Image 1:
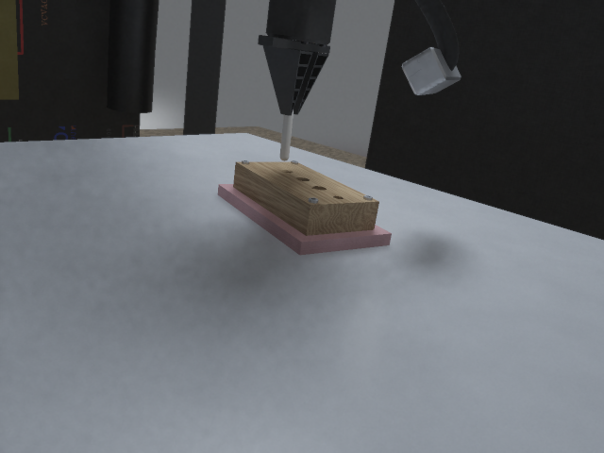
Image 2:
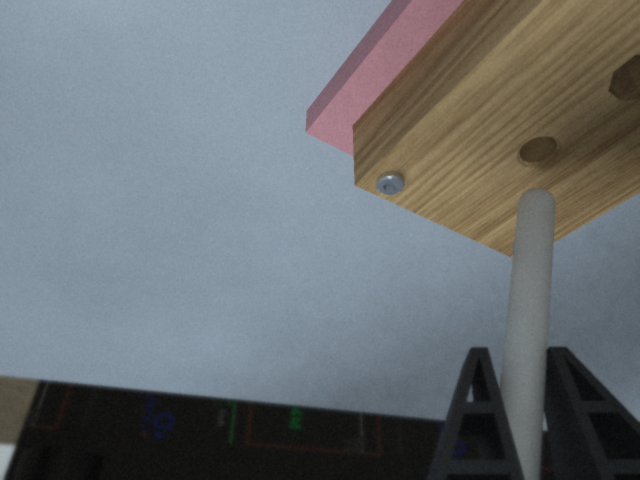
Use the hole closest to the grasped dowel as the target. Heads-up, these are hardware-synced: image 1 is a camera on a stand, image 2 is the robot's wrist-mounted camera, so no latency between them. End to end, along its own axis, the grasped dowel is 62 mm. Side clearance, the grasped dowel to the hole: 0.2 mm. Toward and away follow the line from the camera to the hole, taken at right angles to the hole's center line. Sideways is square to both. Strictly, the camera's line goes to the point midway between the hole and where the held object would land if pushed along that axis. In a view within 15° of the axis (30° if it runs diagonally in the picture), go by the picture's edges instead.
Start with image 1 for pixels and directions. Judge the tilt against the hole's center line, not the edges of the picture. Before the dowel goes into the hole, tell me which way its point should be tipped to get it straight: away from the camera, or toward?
Away
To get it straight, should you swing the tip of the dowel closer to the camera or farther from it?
farther
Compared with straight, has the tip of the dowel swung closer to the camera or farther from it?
closer
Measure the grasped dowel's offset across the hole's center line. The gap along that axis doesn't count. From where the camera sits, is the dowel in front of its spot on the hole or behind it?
behind
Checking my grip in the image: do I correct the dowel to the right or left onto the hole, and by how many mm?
Right, 3 mm
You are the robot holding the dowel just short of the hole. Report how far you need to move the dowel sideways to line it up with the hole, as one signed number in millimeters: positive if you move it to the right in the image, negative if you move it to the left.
+3 mm
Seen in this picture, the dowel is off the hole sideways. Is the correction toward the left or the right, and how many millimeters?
Toward the right, 3 mm
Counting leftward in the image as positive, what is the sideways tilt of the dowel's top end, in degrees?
2°
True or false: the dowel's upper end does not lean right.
true
